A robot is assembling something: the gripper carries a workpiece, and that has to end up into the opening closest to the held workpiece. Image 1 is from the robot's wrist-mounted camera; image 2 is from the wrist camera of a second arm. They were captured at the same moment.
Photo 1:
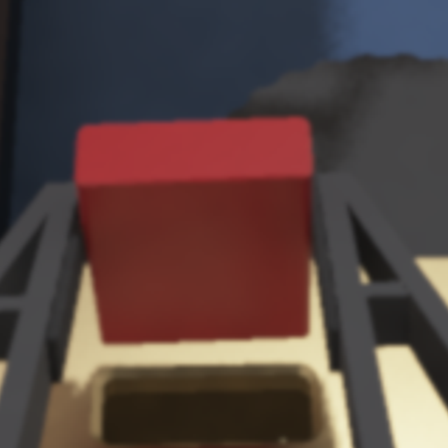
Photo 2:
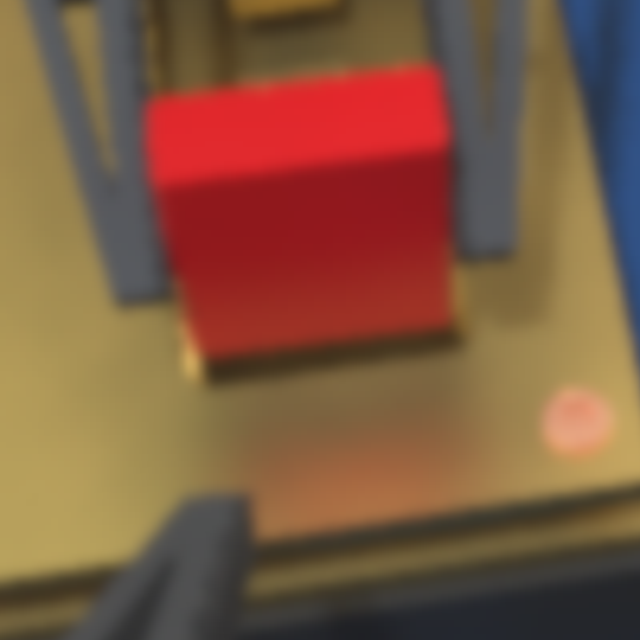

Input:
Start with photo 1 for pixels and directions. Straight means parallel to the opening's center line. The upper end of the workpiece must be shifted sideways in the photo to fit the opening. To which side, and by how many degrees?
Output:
Right, 2°

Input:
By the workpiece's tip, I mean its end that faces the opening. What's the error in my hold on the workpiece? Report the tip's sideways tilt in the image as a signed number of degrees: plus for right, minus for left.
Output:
2°

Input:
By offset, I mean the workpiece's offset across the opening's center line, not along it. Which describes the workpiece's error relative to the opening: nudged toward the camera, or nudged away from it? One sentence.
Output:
It's nudged away from the camera.

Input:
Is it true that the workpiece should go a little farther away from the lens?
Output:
No
